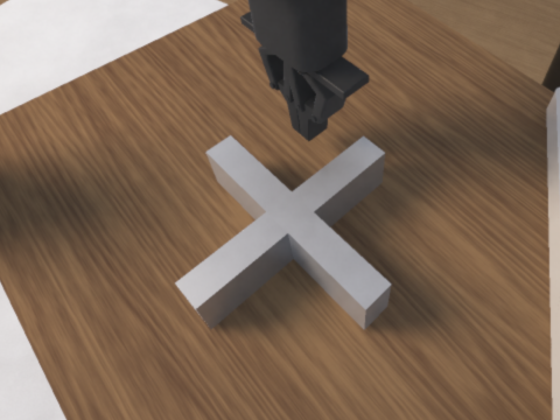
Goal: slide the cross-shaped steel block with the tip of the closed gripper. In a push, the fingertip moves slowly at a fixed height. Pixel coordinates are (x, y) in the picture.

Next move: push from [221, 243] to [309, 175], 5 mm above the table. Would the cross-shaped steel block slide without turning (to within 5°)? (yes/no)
no
